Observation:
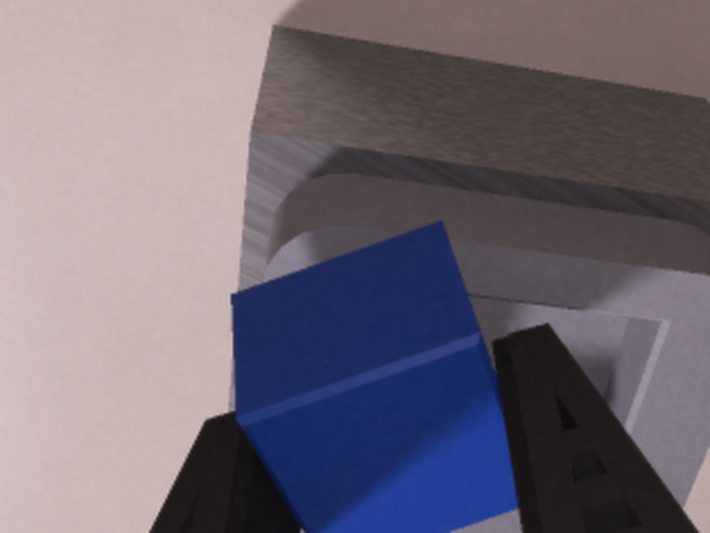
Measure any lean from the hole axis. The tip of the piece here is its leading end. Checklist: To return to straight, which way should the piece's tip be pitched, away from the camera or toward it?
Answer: The tip should be pitched 3° away from the camera.
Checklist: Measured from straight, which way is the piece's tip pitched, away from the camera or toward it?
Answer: The tip is pitched 3° toward the camera.
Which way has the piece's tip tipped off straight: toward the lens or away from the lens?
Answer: Toward the lens, by 3°.
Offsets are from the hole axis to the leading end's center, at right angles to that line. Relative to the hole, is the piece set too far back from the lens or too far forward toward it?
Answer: Too far forward toward the lens, 13.9 mm.
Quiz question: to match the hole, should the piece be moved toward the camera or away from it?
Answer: Away from it
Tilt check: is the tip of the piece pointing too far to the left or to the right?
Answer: left
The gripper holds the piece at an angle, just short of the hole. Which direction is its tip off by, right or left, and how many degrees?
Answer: Left, 7 degrees
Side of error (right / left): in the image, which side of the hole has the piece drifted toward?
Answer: Left
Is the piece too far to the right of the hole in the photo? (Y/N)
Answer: N
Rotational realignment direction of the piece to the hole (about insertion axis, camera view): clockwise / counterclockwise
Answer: clockwise
